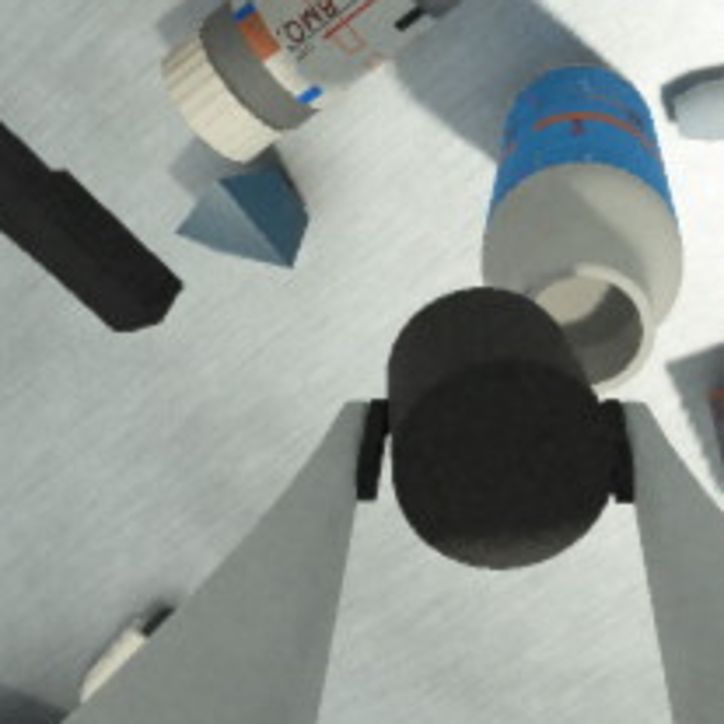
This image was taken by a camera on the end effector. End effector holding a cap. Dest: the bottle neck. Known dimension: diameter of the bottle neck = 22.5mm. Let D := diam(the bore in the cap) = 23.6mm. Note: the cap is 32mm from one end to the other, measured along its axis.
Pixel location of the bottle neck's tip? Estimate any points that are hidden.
(583, 331)
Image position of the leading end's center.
(480, 377)
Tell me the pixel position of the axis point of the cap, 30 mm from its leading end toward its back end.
(503, 461)
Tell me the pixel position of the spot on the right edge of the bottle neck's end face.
(652, 336)
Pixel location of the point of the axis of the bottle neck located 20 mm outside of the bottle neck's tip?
(584, 388)
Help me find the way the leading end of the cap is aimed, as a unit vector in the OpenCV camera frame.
[-0.09, -0.26, 0.96]
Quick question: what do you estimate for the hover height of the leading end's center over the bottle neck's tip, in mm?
19 mm
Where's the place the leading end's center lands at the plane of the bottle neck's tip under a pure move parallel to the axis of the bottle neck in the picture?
(488, 325)
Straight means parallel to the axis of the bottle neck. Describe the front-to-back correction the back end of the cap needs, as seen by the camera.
Leaning away from the camera
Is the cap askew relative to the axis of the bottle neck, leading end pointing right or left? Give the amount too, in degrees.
Left, 8.9 deg
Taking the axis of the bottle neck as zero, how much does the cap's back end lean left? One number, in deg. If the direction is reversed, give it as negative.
-8.9
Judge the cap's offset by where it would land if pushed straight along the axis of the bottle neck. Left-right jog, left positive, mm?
-15 mm
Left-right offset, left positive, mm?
15 mm
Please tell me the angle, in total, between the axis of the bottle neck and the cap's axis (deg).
11.1 deg
